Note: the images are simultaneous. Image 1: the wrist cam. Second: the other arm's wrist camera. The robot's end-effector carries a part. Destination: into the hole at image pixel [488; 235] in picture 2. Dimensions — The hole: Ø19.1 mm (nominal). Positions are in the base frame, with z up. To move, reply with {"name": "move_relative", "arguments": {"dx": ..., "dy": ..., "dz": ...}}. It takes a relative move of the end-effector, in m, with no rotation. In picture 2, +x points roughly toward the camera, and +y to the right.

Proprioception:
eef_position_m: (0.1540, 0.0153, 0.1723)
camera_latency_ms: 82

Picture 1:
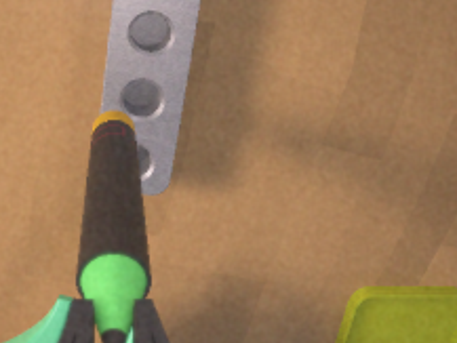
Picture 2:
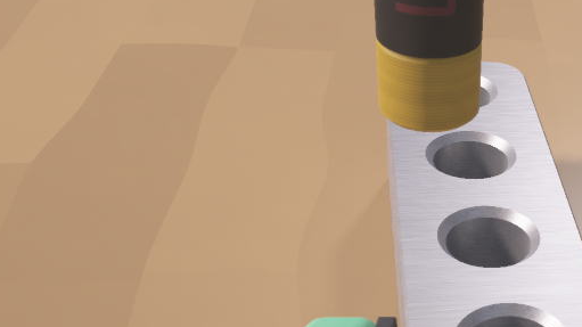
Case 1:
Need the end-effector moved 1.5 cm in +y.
{"name": "move_relative", "arguments": {"dx": 0.0000, "dy": 0.0150, "dz": 0.0000}}
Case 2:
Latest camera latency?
82 ms
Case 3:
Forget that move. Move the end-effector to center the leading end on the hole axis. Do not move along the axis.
{"name": "move_relative", "arguments": {"dx": -0.0071, "dy": 0.0130, "dz": 0.0000}}
